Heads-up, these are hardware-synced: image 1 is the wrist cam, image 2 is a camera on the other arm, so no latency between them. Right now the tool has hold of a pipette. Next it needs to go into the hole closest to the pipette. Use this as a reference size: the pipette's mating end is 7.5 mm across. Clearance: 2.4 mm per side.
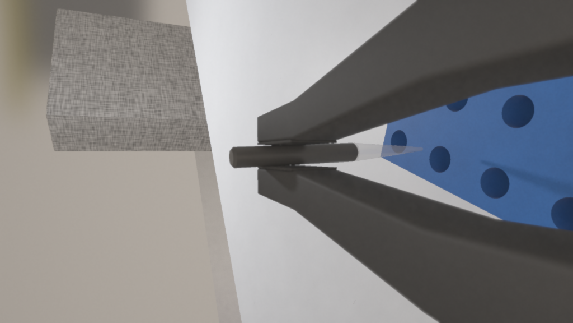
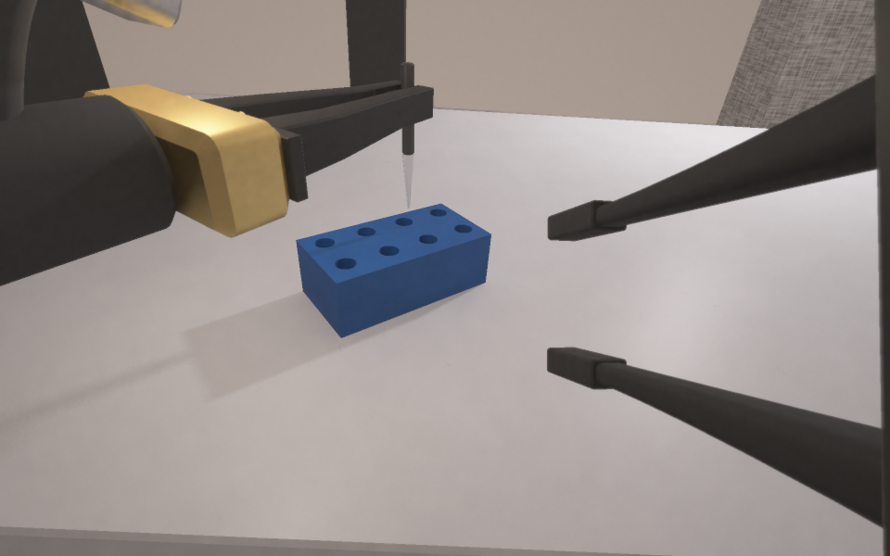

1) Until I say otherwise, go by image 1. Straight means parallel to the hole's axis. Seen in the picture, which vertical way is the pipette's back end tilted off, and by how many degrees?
Down, 2°

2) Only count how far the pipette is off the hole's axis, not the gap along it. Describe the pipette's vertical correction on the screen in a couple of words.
Move it down

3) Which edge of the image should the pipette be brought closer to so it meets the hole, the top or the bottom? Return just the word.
bottom

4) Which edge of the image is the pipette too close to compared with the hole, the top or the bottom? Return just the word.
top

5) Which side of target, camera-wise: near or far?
Near.
